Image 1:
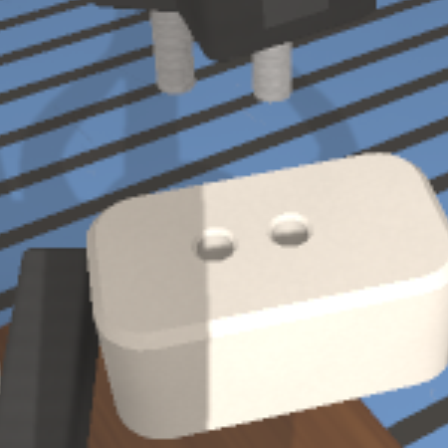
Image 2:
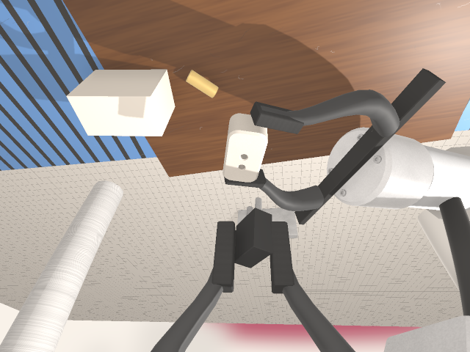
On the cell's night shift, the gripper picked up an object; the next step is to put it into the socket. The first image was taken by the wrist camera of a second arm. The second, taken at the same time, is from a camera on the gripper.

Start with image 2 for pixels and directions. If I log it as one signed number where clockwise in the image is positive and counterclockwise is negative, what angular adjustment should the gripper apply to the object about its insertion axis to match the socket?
-21°
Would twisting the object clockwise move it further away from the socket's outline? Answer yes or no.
Yes
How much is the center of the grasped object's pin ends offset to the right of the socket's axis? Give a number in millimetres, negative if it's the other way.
6.6
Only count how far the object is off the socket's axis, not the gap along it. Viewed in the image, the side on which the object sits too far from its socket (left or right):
Right
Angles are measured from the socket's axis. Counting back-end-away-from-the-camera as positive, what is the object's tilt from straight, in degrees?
-3 degrees
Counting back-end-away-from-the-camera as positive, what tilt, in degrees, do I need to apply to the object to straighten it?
3 degrees
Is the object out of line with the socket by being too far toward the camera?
No
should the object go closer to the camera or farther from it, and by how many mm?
closer to the camera, 3.3 mm
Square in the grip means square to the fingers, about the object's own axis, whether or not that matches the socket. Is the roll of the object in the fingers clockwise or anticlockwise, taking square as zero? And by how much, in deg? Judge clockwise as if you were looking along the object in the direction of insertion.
31 degrees clockwise
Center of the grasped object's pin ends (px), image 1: (224, 86)
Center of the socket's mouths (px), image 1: (252, 237)
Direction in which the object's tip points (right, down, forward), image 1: [0.01, 0.81, 0.59]
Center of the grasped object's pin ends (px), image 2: (254, 203)
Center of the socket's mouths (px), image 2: (242, 162)
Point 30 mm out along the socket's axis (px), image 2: (240, 206)
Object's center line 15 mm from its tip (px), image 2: (253, 229)
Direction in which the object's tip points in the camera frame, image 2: [0.08, -0.70, 0.71]
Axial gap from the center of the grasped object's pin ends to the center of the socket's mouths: 25.7 mm
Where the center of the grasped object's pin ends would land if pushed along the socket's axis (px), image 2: (254, 167)
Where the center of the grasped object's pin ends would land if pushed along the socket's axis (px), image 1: (244, 293)
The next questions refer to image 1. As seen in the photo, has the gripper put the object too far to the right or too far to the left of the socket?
It has put it too far to the left.
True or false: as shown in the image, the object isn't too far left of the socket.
False
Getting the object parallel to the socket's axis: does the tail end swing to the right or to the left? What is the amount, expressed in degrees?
2 degrees left
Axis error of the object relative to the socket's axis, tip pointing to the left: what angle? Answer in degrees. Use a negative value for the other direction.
2
